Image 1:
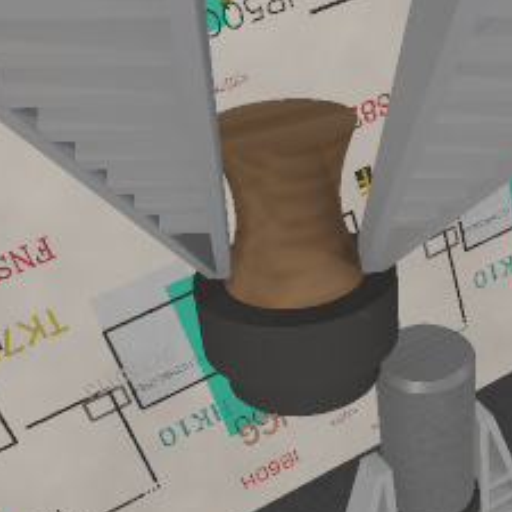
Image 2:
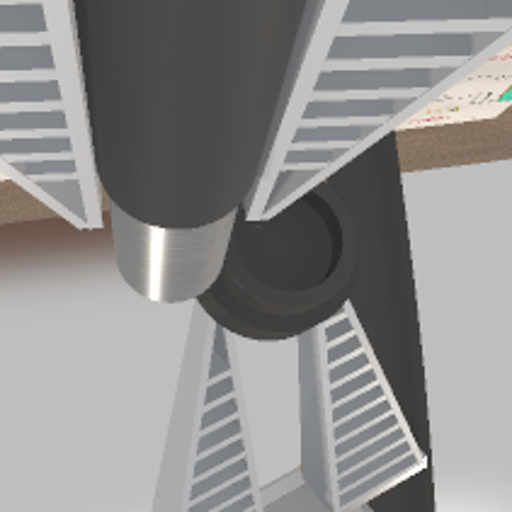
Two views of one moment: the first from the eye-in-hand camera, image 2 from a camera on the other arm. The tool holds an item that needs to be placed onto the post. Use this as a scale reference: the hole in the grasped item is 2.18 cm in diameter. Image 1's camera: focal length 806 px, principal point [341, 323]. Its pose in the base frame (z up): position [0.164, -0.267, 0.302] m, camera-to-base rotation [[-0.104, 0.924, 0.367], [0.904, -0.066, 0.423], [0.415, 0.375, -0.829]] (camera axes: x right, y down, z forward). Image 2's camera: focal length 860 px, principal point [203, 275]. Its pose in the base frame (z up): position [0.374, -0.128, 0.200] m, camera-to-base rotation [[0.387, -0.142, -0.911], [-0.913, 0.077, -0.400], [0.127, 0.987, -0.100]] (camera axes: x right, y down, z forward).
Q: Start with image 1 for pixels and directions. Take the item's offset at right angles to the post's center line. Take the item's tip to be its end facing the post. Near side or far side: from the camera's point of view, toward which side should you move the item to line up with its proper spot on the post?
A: Far side

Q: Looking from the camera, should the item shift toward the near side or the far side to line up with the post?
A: Far side

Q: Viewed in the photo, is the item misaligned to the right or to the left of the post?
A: Left

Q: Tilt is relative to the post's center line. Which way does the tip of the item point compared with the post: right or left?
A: Left

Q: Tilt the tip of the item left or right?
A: Right

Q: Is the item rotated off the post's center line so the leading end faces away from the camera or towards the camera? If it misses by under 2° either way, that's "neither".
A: towards
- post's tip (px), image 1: [424, 351]
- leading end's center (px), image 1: [304, 369]
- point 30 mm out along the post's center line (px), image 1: [419, 221]
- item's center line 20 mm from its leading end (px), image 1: [295, 274]
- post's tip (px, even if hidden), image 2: [169, 253]
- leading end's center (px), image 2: [289, 237]
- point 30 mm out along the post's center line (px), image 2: [166, 297]
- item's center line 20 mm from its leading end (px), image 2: [265, 260]
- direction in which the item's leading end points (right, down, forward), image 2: [0.16, -0.21, -0.96]
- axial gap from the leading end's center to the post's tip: 5.5 mm
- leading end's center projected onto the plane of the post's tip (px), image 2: [293, 227]
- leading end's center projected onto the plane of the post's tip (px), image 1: [308, 390]
